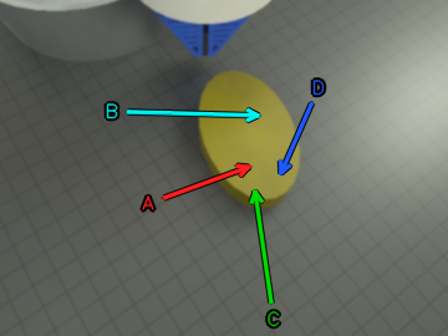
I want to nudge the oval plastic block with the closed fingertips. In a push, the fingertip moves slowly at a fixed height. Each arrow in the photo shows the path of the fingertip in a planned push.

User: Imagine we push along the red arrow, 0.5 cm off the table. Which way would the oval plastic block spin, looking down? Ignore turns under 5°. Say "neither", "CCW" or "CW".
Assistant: CCW
